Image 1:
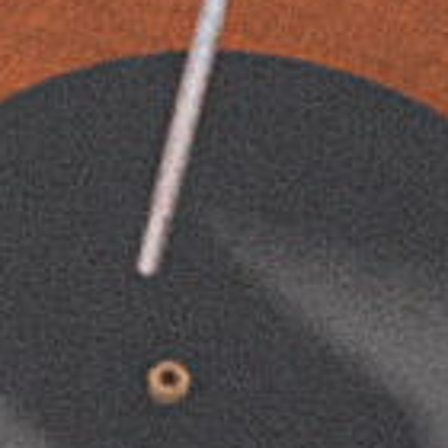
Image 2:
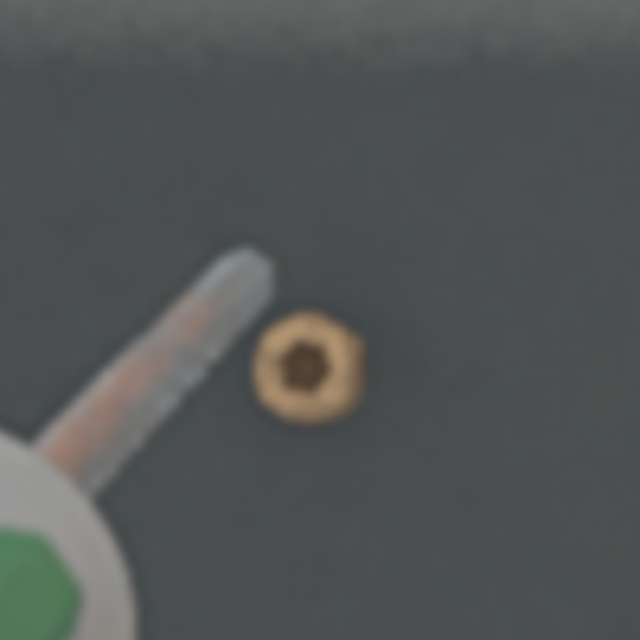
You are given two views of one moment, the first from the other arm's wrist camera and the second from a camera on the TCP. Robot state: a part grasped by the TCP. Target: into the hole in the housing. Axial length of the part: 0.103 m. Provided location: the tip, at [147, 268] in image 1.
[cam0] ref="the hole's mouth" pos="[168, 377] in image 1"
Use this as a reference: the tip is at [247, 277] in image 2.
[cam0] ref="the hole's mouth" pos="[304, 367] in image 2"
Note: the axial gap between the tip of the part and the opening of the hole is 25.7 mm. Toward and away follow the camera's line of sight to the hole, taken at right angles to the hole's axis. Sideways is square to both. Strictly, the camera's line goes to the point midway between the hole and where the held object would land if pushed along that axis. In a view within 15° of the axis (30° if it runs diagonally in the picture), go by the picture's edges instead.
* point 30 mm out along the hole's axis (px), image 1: [175, 259]
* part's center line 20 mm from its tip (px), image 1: [177, 147]
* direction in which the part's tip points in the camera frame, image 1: [-0.21, 0.84, 0.50]
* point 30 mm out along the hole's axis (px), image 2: [146, 295]
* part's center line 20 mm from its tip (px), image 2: [158, 370]
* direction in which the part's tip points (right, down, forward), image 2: [0.00, -0.17, 0.99]
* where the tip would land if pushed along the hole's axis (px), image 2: [369, 340]
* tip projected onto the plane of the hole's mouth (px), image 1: [144, 368]
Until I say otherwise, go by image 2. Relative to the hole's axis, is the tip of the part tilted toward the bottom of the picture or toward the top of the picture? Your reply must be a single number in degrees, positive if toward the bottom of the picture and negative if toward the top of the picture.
-16
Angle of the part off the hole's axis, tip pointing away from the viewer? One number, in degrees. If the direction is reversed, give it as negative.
13
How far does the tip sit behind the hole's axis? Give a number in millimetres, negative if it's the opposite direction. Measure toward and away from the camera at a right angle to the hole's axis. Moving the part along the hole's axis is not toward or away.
-2.8
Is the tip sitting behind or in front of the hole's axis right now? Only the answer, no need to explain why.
in front
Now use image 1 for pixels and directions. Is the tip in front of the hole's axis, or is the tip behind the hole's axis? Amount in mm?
1.4 mm behind
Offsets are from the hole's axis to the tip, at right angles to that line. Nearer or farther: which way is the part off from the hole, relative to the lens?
Farther
